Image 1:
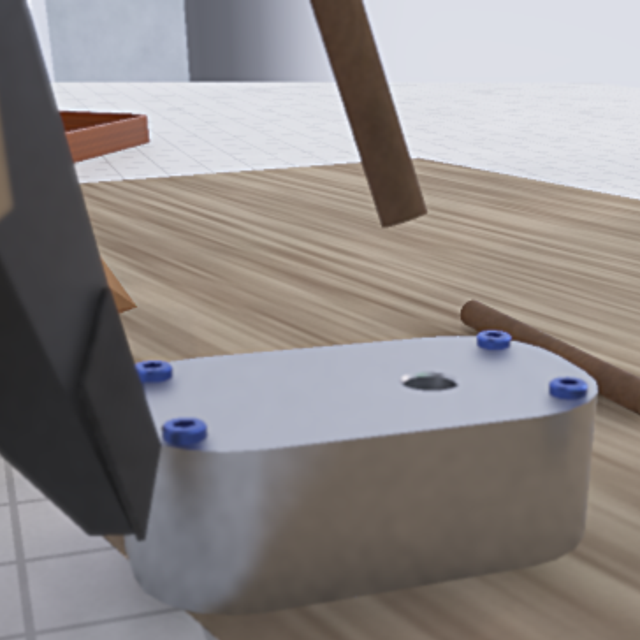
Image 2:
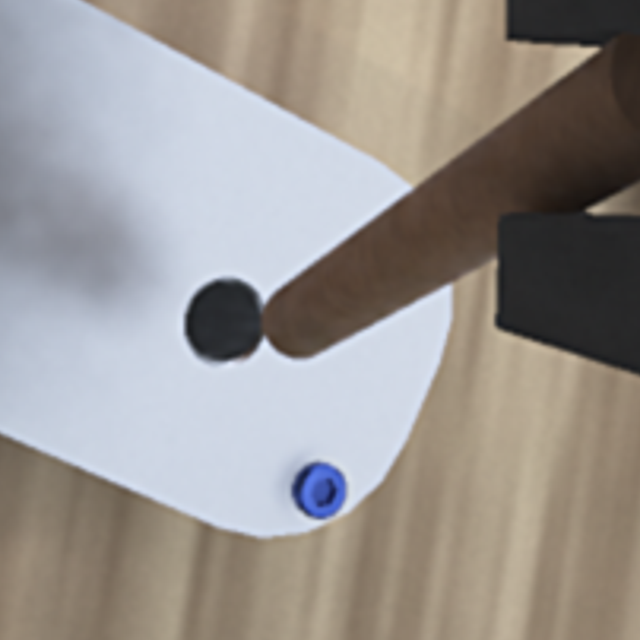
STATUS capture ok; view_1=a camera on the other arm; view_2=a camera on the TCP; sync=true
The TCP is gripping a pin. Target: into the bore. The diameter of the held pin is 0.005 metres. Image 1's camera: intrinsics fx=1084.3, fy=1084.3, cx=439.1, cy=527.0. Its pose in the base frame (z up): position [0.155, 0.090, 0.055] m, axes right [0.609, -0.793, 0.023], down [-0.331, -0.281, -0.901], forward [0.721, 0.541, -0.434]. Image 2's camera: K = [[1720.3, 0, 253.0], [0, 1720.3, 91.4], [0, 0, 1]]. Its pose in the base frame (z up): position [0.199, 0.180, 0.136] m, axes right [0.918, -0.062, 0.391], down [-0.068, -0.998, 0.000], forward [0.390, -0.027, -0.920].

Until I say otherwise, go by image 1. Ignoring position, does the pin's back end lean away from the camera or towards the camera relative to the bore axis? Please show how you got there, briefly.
If it were straight, the pin would be seen about 80° from end-on
It's seen about 85° from end-on
Its back end leans 85 - 80 = 5° away from the camera, so its tip points towards the camera
Answer: Away
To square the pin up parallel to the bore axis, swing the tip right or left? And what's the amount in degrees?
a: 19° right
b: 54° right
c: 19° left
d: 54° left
c
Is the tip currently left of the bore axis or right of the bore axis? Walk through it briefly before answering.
Tip at [404, 220], bore at [430, 381]
Gap along the axis ≈ 17.2 mm
Pushed straight in, it lands at [403, 380]
Its miss has a component of 26.8 px left
Scale that way ≈ 9.11 px/mm
Offset = 26.8 / 9.11 = 2.9 mm
Answer: Left
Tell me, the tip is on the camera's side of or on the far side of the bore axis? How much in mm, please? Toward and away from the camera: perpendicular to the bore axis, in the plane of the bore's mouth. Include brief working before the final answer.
Image 1: tip at [404, 220], bore at [430, 381]
Image 2: tip at [298, 321], bore at [225, 322]
Let g be the gap along the axis, d the offset away from image 1's camera, and s the offset to the right in image 1
s ≈ -2.9 mm
In image 1 it looks 16.4 mm out along the axis: 0.95 g + 0.31 d = 16.4
In image 2 it looks -1.5 mm across the axis (down is positive): -0.88 d + 0.47 s = -1.5
Solving: g = 17.2 mm, d = 0.2 mm
Answer: Far side, 0.2 mm
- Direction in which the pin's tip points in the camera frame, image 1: [0.30, 0.88, 0.36]
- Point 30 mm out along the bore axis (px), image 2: [418, 385]
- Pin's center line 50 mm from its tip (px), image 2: [617, 118]
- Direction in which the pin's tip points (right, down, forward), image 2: [-0.22, 0.28, 0.94]
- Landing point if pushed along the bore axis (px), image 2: [202, 292]
